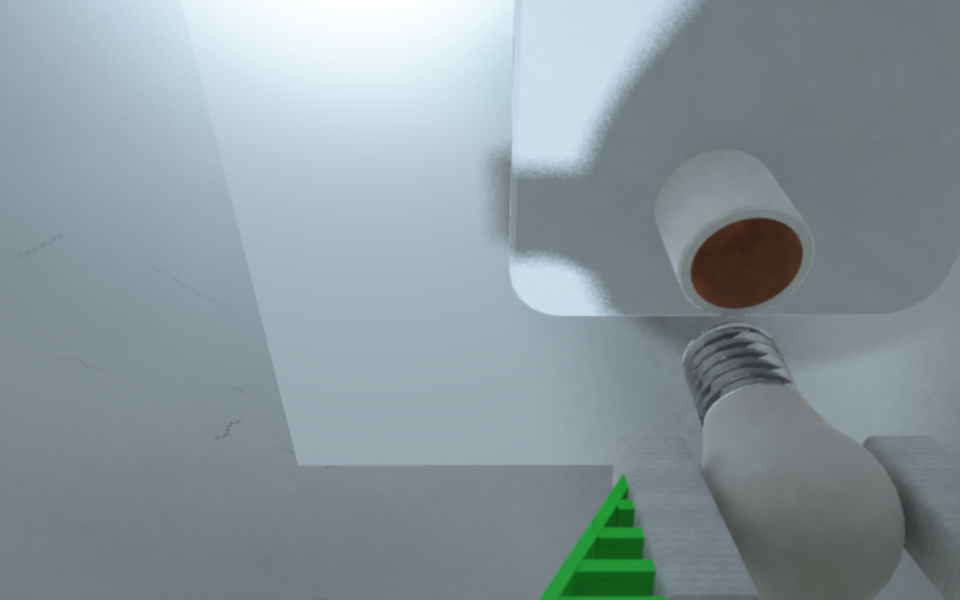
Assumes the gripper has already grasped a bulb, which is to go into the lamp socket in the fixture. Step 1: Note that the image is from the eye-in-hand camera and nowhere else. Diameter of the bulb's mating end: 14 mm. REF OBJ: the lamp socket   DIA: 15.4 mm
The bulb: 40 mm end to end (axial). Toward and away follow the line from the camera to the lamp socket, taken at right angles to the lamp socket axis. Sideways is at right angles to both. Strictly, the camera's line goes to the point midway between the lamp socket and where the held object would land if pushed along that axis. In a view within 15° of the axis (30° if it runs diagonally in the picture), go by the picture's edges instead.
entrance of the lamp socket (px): (746, 265)
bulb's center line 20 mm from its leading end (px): (770, 458)
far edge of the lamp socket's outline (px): (762, 303)
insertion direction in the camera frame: [0.00, -0.61, 0.79]
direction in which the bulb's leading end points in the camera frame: [0.00, -0.61, 0.79]
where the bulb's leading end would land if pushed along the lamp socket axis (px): (722, 343)
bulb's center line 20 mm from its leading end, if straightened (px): (770, 458)
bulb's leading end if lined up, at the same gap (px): (751, 276)

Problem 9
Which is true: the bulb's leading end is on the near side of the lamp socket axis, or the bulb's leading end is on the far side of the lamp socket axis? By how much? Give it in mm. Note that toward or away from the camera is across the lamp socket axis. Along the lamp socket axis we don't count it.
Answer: 12 mm to the far side

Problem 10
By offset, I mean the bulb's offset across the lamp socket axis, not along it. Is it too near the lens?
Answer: No

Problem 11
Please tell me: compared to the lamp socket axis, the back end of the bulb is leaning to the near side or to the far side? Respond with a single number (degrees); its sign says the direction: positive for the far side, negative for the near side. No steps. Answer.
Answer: 0

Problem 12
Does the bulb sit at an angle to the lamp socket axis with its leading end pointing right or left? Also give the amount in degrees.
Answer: 0°
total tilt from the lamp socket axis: 0°
